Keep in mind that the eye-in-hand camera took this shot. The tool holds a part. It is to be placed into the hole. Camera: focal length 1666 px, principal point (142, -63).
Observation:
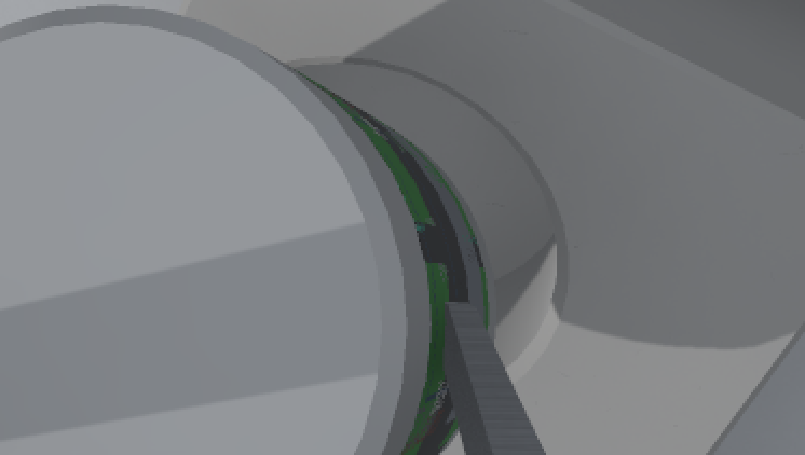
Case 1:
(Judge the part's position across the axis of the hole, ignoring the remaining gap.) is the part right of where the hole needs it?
no

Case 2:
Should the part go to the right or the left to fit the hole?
It should go to the right.

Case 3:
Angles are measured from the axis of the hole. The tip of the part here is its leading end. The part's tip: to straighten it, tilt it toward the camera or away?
Toward, by 30.1°.

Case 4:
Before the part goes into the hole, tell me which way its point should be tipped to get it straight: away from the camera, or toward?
Toward

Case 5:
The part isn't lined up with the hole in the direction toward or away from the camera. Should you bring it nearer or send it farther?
Nearer

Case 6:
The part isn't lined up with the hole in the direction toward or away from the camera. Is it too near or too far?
Too far
